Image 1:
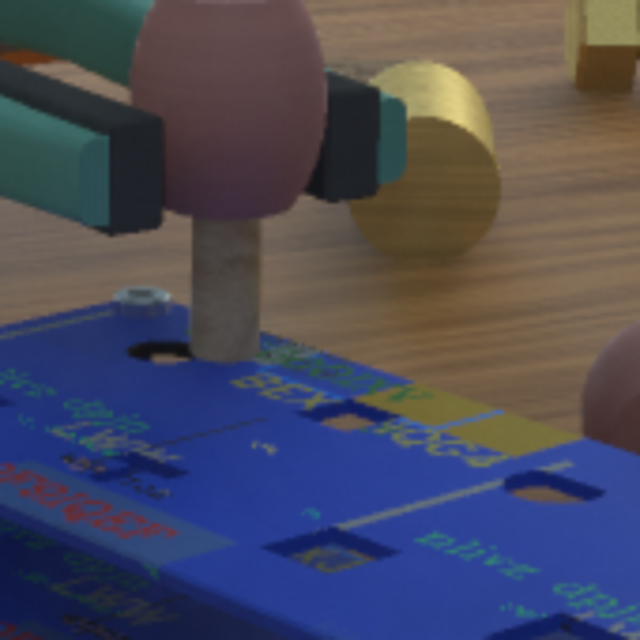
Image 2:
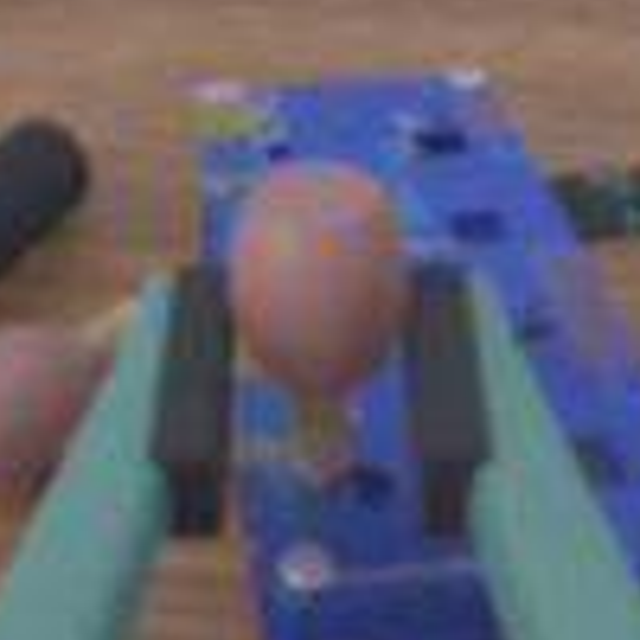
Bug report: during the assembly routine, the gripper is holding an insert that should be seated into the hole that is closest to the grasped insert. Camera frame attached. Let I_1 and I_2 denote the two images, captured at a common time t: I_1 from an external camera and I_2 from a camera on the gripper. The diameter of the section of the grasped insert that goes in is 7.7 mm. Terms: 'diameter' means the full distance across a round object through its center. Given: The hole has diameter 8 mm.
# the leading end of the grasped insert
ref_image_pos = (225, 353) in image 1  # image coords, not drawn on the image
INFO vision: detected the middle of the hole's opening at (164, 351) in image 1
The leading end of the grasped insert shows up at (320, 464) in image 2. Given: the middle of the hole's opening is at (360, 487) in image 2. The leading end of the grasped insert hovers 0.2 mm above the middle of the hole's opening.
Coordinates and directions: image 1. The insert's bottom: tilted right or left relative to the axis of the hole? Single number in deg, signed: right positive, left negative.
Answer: 0
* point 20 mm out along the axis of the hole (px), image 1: (165, 176)
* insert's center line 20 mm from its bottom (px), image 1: (226, 177)
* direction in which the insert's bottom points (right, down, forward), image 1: [0.01, 0.97, 0.24]
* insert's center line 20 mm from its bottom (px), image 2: (320, 341)
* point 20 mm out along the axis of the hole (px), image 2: (362, 363)
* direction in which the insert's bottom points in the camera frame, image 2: [0.00, 0.84, 0.54]
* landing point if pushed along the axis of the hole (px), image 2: (320, 465)
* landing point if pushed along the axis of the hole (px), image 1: (225, 354)
